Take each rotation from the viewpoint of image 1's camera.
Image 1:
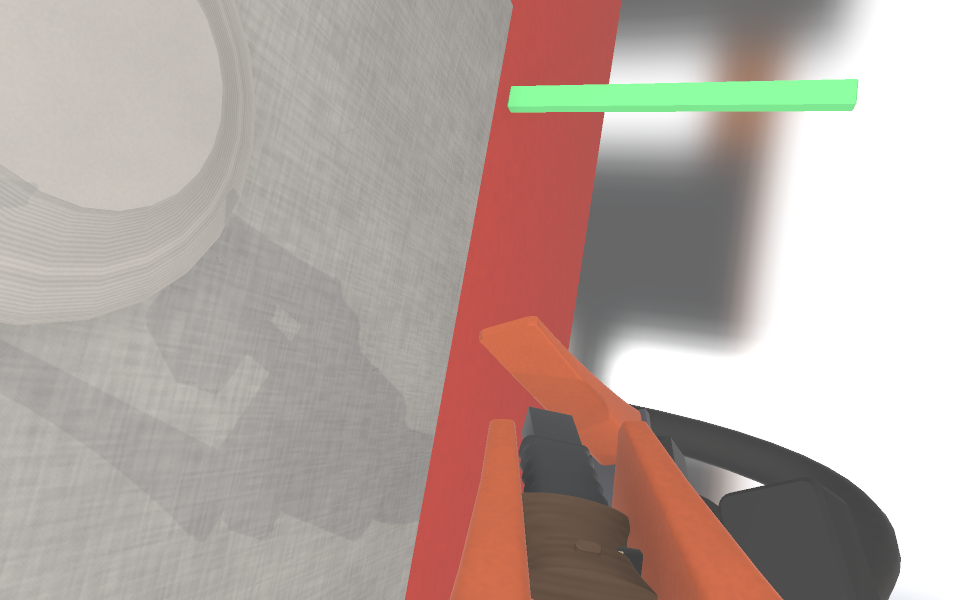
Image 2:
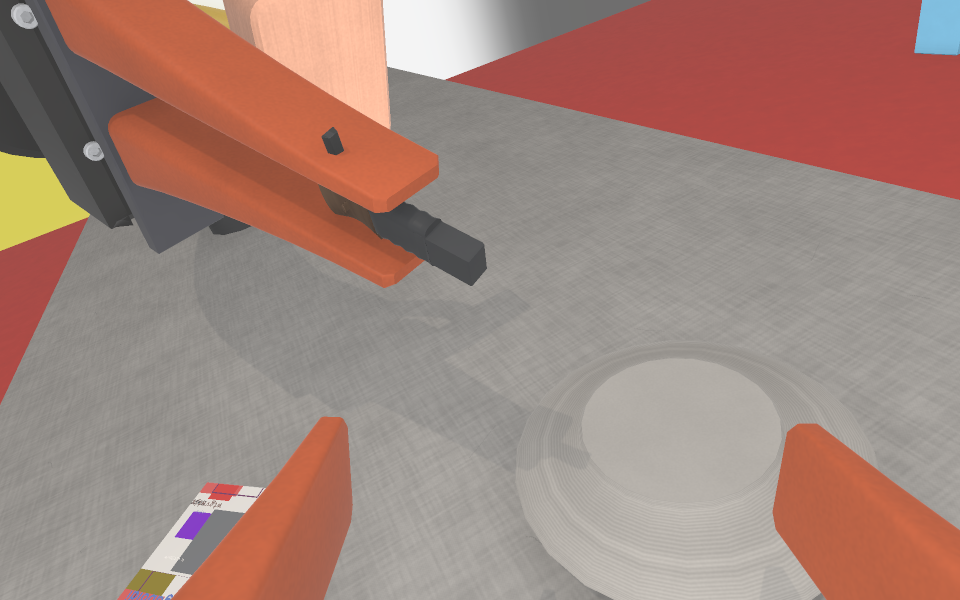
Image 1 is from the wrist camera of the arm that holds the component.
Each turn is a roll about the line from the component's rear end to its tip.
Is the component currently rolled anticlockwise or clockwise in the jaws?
clockwise
